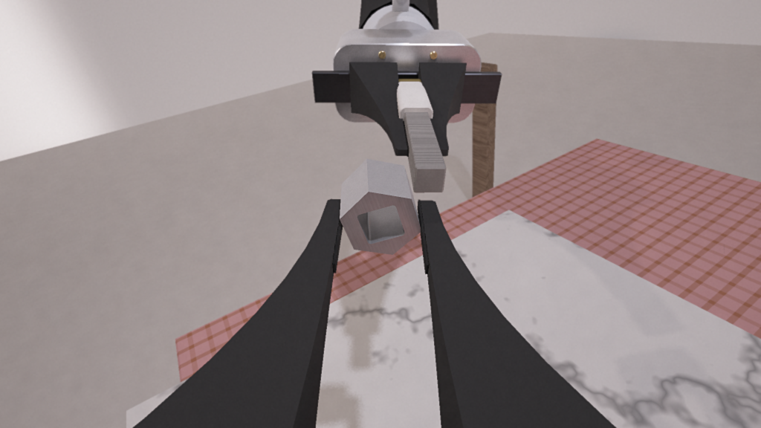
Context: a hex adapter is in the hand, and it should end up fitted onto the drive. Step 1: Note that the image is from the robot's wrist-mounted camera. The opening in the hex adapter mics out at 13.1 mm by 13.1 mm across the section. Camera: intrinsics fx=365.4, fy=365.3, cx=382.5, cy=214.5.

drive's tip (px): (429, 180)
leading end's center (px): (378, 189)
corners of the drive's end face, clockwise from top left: (417, 168), (444, 168), (441, 192), (415, 192)
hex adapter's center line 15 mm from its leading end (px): (380, 212)
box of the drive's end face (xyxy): [415, 168, 444, 192]
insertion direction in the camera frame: [-0.02, -0.60, 0.80]
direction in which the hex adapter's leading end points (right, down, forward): [-0.06, -0.59, 0.81]
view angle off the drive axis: 32°
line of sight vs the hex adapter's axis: 32°
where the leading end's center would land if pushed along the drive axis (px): (377, 173)
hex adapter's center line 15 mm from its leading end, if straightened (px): (378, 212)
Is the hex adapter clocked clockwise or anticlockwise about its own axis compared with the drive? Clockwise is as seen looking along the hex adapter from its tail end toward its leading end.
anticlockwise
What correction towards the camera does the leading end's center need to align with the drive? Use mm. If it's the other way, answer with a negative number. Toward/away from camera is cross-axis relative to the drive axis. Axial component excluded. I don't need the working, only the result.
-7
